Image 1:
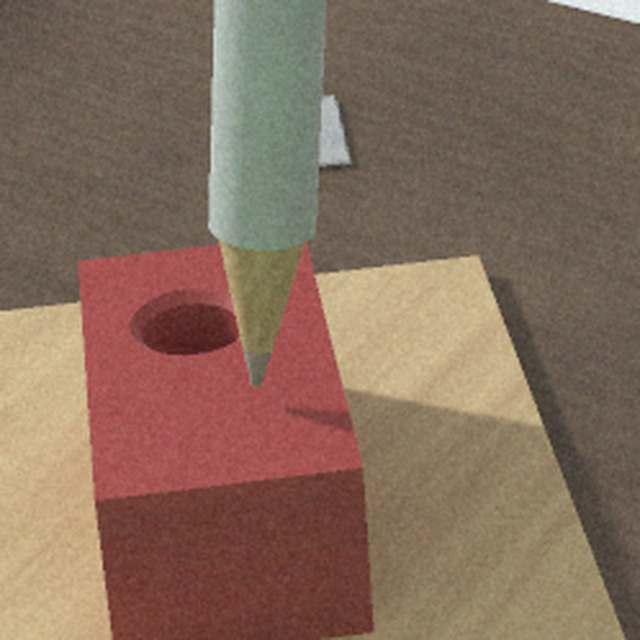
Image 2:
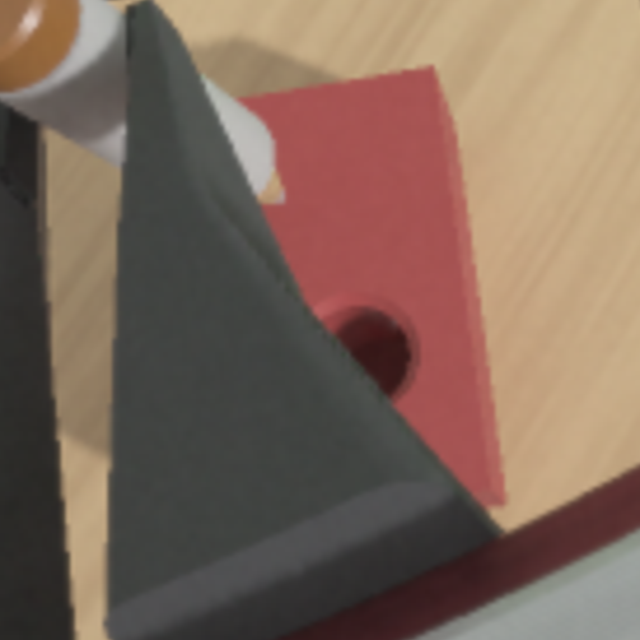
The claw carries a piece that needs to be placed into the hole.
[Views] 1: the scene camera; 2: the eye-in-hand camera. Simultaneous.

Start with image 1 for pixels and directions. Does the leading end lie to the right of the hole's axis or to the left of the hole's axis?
Right

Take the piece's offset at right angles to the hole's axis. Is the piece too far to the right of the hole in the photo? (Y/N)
Y

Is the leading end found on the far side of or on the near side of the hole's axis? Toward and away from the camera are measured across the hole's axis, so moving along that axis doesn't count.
Near side

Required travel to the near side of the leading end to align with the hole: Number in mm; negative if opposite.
-27.6

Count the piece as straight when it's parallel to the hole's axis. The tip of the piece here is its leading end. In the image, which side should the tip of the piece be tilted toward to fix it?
Right

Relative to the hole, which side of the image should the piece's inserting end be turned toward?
Right

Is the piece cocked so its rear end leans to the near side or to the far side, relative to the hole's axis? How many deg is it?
Far side, 4°
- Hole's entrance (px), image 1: (191, 321)
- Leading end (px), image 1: (256, 384)
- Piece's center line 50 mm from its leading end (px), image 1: (266, 106)
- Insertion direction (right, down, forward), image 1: [0.08, 0.90, 0.44]
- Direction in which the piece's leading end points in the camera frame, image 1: [-0.03, 0.93, 0.38]
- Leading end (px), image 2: (280, 198)
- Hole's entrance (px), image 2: (354, 355)
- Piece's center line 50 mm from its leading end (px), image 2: (168, 125)
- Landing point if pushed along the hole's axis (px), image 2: (285, 204)
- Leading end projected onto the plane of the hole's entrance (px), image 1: (258, 403)
